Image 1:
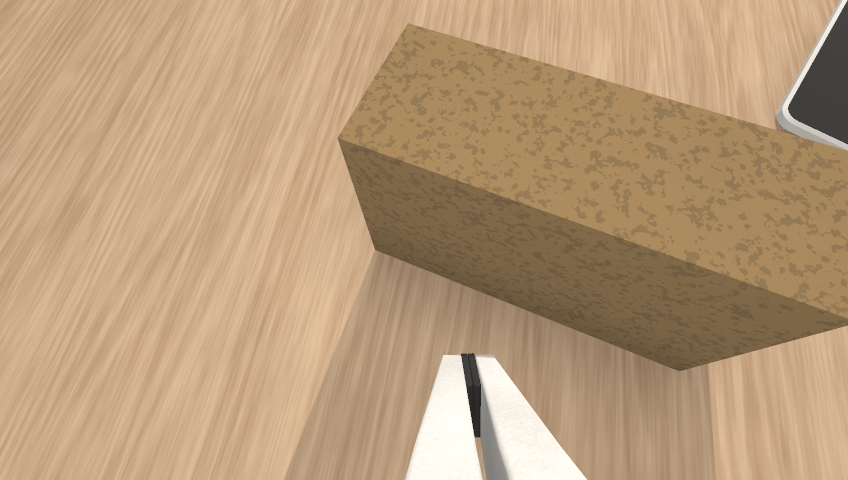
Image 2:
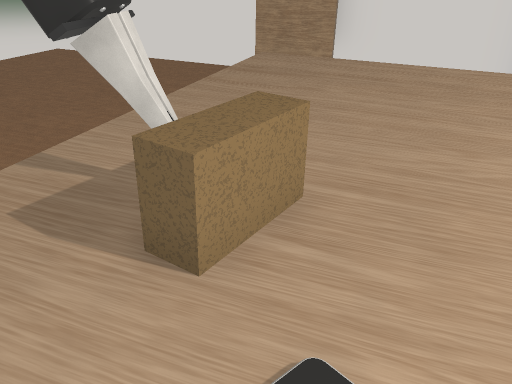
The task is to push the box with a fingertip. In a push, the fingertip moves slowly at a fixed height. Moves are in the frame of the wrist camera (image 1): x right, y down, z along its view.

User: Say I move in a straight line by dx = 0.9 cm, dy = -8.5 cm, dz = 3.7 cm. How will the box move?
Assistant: It slides, and turns clockwise by about 30° (seen from above).

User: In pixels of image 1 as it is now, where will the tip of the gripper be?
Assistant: (481, 143)

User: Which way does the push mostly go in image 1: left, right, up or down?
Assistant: up

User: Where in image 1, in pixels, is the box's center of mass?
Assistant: (557, 215)

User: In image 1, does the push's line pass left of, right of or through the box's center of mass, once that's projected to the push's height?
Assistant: Left of it

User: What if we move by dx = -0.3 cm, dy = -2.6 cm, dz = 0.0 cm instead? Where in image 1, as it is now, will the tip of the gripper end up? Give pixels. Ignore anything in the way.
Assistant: (459, 296)
